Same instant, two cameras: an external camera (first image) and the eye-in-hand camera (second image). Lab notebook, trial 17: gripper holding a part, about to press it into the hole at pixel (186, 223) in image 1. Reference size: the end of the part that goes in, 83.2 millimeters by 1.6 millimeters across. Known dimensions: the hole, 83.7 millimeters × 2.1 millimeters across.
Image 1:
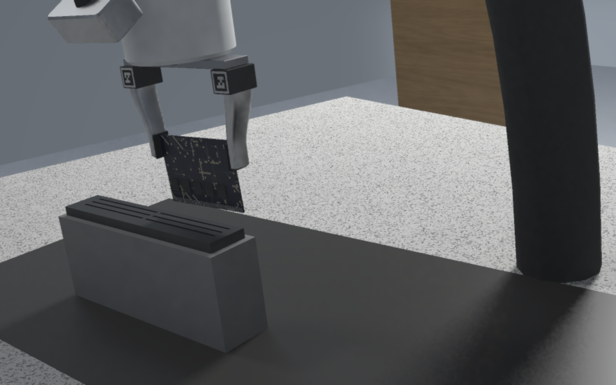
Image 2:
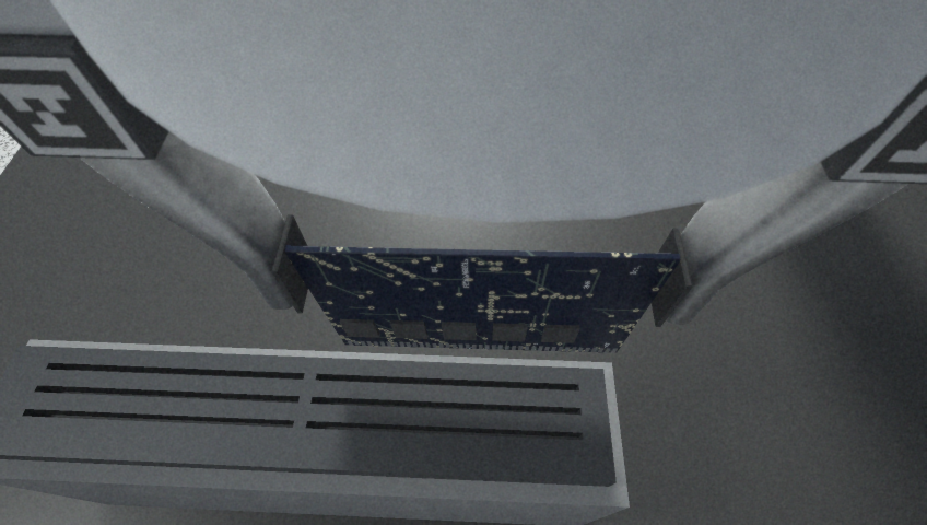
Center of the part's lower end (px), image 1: [207, 206]
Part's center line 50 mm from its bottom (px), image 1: [194, 144]
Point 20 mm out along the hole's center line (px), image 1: [182, 199]
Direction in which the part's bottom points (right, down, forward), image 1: [0.15, 0.94, 0.31]
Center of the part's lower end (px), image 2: [479, 346]
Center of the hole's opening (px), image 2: [445, 405]
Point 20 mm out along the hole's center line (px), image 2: [443, 385]
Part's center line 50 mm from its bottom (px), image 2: [479, 266]
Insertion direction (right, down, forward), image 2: [0.00, 0.53, 0.85]
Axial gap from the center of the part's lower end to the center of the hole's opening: 10.5 mm
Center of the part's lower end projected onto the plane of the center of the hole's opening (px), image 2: [478, 359]
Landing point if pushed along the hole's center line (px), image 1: [209, 219]
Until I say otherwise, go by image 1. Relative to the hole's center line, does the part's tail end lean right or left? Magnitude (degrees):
Left, 2°
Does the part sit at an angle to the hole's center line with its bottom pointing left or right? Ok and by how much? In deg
Right, 2°
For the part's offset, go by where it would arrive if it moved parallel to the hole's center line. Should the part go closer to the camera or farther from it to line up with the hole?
Closer
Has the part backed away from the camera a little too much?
Yes
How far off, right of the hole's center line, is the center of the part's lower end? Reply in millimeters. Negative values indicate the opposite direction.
+18.3
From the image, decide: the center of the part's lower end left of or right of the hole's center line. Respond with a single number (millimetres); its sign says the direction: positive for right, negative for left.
+18.3
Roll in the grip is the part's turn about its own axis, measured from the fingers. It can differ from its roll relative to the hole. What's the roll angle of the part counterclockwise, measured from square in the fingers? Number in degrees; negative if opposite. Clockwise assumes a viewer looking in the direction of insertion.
0
